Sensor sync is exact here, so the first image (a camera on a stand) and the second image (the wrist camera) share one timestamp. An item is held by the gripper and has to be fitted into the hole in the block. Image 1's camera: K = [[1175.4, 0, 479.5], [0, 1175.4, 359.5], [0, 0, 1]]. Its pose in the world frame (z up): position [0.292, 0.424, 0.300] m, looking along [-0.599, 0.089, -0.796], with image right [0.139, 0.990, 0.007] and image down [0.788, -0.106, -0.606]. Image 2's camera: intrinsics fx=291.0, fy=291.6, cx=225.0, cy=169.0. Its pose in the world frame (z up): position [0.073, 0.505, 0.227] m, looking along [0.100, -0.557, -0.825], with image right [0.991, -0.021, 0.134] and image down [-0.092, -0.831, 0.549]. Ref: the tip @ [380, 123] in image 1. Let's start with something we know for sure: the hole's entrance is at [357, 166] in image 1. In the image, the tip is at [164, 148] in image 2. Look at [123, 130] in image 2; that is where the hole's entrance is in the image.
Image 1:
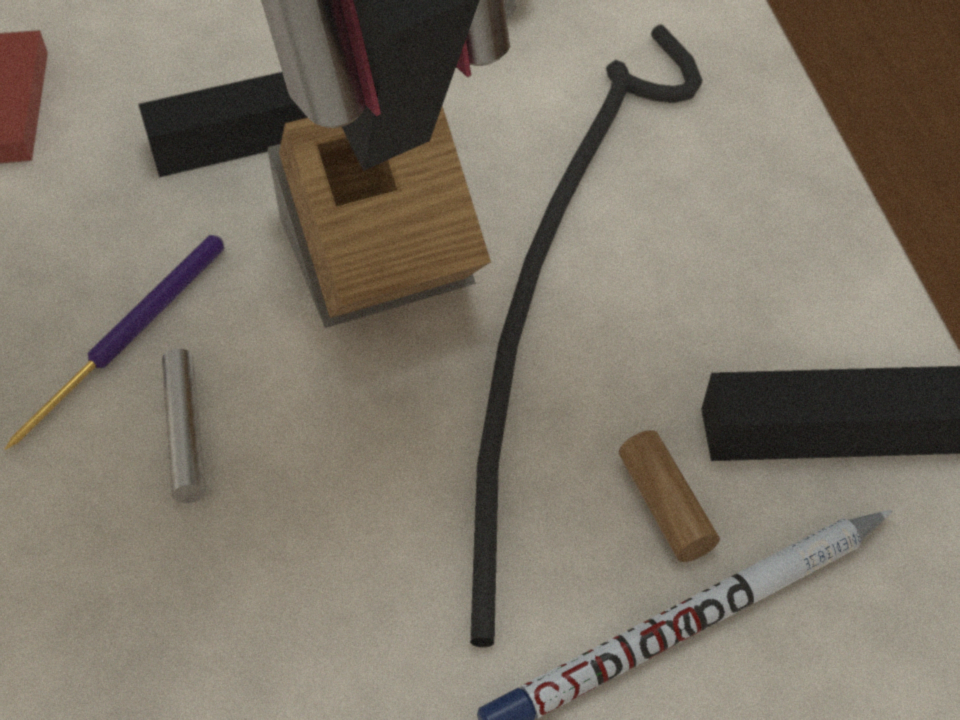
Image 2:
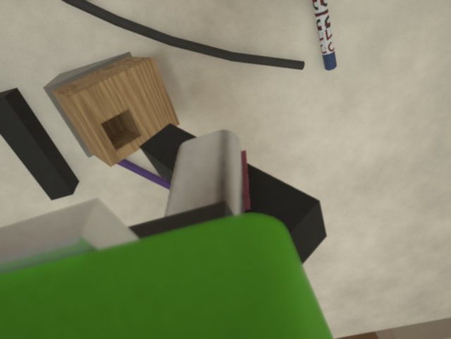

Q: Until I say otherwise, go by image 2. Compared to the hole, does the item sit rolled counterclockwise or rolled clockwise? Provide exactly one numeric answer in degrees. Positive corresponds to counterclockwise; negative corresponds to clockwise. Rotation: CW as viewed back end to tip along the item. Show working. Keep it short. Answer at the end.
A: Across its tip, its midline runs from [149, 160] to [178, 137]
Matched to the hole, that would run from [147, 158] to [179, 139]
So it's rolled about 9° counterclockwise
=> 9
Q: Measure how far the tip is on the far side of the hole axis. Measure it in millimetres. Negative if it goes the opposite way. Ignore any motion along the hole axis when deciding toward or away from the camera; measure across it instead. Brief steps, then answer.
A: Image 2: tip at [164, 148], hole at [123, 130]
Image 1: tip at [380, 123], hole at [357, 166]
Let g be the gap along the axis, d the offset away from image 2's camera, and s the offset downward in image 2
s ≈ 0.0 mm
In image 2 it looks 21.5 mm out along the axis: 0.43 g + 0.9 d = 21.5
In image 1 it looks 12.6 mm out along the axis: 0.25 g - 0.96 d + 0.15 s = 12.6
Solving: g = 50.1 mm, d = -0.1 mm
=> -0.1
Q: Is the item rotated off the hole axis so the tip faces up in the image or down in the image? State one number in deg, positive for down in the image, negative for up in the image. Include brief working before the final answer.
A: Tip at [164, 148]
50 mm back along its center line: [224, 189]
If it were straight, that would be at [230, 178]
The difference has a component of 11.6 px down in the image
At about 2.57 px/mm, that's 11.6 / 2.57 = 4.5 mm
Its back end leans asin(4.5 / 50) = 5° that way, so its tip points up in the image
=> -5
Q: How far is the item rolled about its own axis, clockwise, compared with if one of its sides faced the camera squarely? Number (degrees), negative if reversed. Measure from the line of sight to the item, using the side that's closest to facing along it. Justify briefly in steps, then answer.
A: Across its tip, its midline runs from [149, 160] to [178, 137]
Square to the camera, that would run from [153, 164] to [174, 133]
So it's rolled about 20° clockwise
=> 20
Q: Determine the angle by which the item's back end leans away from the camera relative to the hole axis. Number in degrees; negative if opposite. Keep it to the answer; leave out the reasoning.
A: 0
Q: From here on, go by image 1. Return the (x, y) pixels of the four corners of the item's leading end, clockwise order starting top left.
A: [330, 105], [397, 76], [429, 141], [363, 170]
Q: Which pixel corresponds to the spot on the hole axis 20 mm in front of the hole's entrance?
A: [366, 150]
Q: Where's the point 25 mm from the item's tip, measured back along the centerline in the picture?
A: [387, 89]
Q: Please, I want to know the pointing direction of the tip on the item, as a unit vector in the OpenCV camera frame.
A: [-0.15, 0.12, 0.98]
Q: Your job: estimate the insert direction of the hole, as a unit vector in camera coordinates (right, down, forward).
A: [-0.22, 0.07, 0.97]
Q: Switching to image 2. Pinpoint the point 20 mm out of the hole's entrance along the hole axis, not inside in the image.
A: [137, 136]
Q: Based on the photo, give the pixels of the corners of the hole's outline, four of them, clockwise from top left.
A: [101, 124], [129, 109], [142, 135], [116, 151]
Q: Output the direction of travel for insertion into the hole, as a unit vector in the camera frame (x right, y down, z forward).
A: [-0.66, -0.28, 0.69]
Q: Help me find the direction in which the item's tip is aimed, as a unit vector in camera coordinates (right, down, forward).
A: [-0.62, -0.36, 0.70]
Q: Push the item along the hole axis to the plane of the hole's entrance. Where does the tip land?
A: [123, 130]
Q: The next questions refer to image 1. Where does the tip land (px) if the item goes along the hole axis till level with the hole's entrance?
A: [357, 166]
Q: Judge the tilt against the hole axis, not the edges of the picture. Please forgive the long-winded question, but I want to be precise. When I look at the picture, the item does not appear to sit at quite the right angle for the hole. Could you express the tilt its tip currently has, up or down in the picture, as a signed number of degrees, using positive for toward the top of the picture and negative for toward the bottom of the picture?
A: -3°
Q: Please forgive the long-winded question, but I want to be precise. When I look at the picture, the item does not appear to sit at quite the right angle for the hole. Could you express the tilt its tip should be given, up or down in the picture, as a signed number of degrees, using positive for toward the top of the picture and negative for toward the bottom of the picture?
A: +3°
